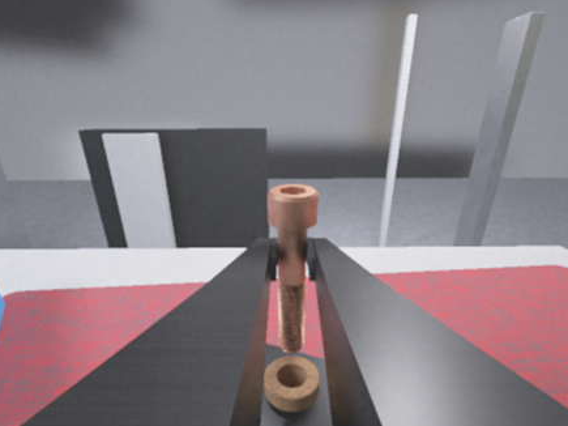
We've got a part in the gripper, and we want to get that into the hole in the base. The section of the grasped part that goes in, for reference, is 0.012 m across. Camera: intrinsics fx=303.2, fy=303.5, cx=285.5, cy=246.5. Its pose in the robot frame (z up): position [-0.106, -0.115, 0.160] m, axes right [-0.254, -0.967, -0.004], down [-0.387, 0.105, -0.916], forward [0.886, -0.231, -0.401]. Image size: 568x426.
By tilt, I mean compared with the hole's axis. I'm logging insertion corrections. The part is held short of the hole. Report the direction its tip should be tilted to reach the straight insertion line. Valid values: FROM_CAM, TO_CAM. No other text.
TO_CAM

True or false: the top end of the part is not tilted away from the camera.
True

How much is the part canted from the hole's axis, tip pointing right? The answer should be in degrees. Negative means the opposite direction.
0

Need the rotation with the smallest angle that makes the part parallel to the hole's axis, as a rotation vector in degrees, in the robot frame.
[1, 4, 0]

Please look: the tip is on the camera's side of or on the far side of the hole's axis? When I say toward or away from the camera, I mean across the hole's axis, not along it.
Far side

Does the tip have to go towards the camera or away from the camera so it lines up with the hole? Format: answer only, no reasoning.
Towards

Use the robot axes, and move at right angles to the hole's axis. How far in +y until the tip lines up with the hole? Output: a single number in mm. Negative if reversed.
4.6

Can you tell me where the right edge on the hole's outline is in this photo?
[307, 375]

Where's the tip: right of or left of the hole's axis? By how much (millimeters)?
Left, 0.4 mm

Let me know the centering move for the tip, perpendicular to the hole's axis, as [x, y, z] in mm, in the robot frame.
[-17.6, 4.6, 0.0]

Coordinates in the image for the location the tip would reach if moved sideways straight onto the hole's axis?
[291, 374]

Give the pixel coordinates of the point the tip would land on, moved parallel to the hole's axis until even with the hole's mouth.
[291, 345]

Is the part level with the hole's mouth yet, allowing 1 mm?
Yes

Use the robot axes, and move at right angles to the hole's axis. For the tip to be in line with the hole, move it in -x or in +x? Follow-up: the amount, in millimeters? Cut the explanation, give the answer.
-x, 17.6 mm

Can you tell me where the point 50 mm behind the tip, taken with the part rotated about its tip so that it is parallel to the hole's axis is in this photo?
[291, 248]

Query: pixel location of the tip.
[291, 344]
